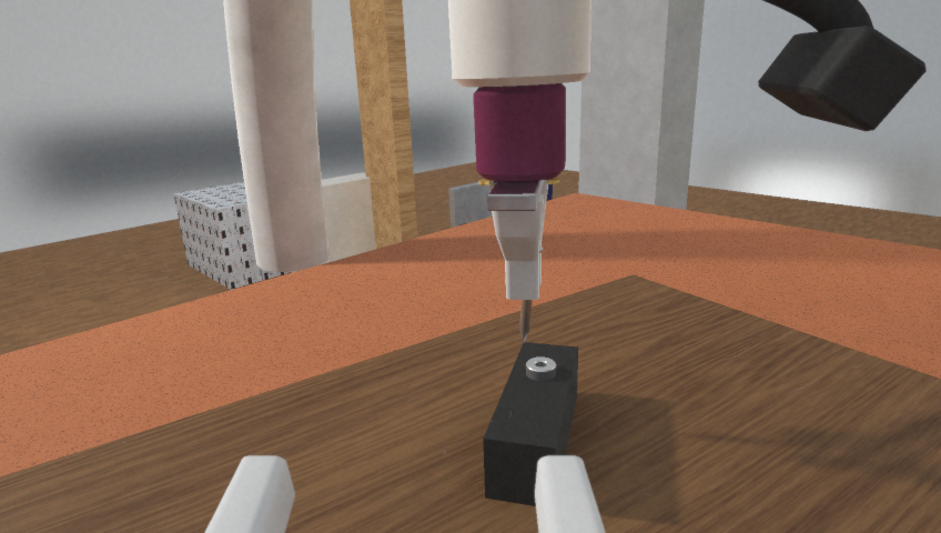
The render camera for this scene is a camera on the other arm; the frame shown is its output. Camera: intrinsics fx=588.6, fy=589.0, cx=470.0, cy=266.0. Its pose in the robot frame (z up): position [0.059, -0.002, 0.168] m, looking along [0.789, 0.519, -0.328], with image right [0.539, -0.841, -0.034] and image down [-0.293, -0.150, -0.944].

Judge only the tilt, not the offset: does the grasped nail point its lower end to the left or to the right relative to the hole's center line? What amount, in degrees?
Left, 4°

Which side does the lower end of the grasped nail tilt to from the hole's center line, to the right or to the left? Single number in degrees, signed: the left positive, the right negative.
4

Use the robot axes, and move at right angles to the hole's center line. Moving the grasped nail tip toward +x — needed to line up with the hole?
Yes

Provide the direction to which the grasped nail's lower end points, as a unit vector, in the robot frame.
[0.01, 0.09, -1.00]

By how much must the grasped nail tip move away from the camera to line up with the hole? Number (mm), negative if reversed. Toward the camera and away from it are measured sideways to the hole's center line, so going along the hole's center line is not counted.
-1.1

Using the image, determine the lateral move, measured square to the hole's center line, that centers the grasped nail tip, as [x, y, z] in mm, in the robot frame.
[2.7, -7.7, 0.0]

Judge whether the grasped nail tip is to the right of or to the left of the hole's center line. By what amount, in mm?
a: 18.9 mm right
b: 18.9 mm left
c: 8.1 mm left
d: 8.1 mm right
c

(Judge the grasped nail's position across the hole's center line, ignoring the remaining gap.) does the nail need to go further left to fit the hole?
no
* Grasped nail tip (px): (523, 342)
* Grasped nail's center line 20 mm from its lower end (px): (526, 303)
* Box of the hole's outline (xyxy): [535, 360, 546, 366]
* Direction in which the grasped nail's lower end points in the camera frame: [-0.03, 0.92, 0.39]
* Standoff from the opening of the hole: 10.5 mm
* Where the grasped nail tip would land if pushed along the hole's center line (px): (523, 362)
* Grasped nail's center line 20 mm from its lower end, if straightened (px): (523, 302)
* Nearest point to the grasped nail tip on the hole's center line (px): (541, 343)
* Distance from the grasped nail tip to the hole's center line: 8.1 mm
